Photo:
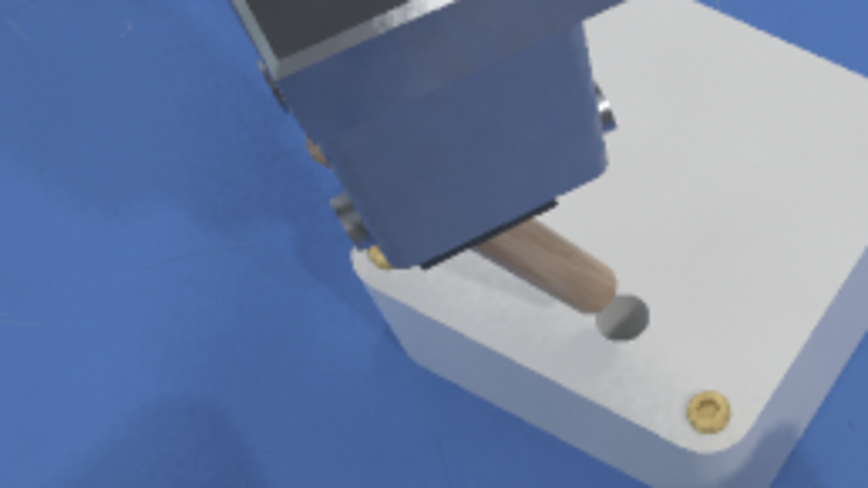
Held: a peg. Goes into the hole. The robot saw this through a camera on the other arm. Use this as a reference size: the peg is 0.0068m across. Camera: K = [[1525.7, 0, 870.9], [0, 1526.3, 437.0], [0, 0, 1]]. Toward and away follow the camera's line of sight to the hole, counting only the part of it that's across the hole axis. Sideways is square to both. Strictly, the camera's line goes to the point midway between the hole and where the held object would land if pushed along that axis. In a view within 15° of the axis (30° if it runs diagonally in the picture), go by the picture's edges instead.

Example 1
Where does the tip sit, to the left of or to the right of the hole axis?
left
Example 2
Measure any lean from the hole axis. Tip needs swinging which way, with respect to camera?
Toward the camera.
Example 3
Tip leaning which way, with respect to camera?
Away from the camera.
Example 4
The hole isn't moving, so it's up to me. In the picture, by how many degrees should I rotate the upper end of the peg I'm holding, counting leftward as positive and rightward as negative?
-21°
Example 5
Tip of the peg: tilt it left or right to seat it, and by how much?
Left by 21°
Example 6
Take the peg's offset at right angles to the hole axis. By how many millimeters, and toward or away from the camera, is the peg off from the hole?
1.5 mm toward the camera.
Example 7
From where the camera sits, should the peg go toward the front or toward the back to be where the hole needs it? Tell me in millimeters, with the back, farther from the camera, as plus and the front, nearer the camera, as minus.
+1.5 mm
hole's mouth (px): (622, 317)
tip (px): (593, 289)
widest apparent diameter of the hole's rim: 55 px
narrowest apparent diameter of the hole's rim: 47 px
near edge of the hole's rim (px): (630, 340)
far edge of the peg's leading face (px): (585, 266)
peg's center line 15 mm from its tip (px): (530, 250)
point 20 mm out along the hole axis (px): (596, 237)
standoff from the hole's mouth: 11.4 mm
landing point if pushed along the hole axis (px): (608, 332)
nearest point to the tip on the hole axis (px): (608, 273)
